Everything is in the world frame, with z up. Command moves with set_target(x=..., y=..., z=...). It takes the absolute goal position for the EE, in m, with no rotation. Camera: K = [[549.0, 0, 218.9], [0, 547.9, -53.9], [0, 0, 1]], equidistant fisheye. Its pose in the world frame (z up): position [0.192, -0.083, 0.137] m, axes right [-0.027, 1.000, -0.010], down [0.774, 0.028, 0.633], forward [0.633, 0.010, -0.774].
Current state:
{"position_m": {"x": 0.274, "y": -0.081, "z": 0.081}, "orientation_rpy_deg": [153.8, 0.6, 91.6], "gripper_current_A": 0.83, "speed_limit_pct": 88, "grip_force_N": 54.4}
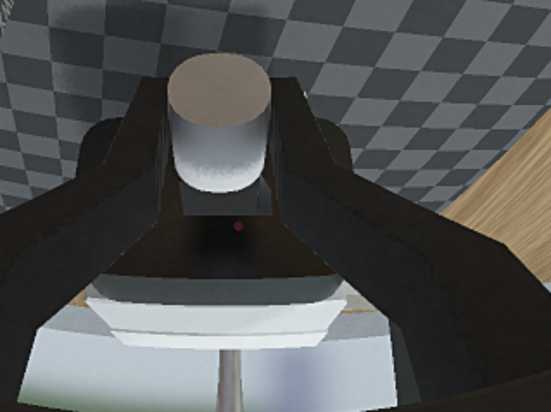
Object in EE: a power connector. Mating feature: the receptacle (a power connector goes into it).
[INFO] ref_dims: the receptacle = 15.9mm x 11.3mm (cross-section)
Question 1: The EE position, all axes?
{"x": 0.274, "y": -0.081, "z": 0.081}

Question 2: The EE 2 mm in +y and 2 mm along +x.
set_target(x=0.276, y=-0.079, z=0.081)

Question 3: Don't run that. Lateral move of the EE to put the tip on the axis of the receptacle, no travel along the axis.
set_target(x=0.274, y=-0.077, z=0.076)
